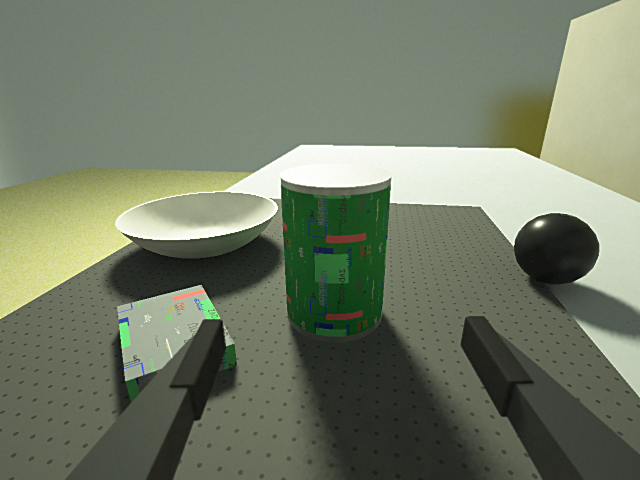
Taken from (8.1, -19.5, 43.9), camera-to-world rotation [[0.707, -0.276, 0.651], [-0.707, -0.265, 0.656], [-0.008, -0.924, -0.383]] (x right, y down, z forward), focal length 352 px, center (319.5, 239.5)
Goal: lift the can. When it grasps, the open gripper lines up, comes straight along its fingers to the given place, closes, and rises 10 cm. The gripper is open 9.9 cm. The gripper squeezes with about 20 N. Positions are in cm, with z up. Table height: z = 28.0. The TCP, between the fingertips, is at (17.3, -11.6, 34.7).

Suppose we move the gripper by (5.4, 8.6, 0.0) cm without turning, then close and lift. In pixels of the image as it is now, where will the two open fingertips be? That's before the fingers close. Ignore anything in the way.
(227, 241) and (374, 240)

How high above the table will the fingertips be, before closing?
6.8 cm

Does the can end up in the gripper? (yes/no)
no

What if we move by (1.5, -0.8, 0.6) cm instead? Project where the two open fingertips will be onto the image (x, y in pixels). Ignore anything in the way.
(264, 314) and (499, 311)

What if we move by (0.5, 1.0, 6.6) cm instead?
(203, 170) and (467, 168)

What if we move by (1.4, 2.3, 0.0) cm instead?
(224, 299) and (428, 297)

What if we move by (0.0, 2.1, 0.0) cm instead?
(200, 313) and (417, 311)

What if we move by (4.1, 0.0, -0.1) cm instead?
(298, 297) and (498, 295)

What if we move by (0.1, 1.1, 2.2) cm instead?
(207, 278) and (445, 275)

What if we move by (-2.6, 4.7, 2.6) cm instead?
(106, 263) and (337, 261)
